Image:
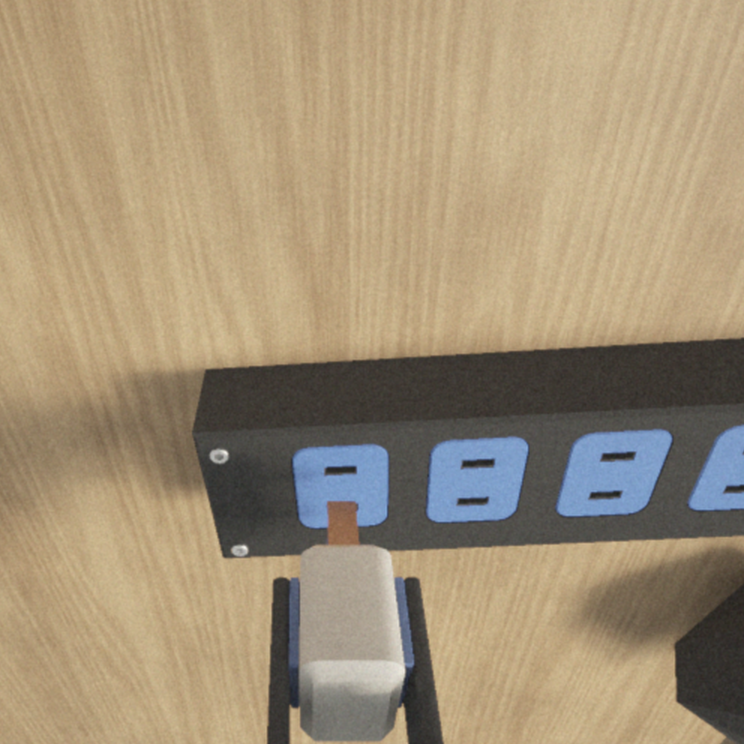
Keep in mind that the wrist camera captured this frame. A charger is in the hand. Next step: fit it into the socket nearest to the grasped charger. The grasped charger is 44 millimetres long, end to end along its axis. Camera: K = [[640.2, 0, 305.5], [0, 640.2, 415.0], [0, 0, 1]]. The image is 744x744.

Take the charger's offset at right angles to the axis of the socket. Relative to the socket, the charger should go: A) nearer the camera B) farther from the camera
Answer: A

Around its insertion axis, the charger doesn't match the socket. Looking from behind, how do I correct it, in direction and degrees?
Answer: Counter-clockwise by 4°

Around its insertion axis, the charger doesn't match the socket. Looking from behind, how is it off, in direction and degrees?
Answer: Clockwise by 4°

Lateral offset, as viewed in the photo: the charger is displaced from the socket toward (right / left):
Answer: Left

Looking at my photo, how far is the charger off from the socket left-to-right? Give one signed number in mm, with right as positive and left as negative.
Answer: -0.7 mm
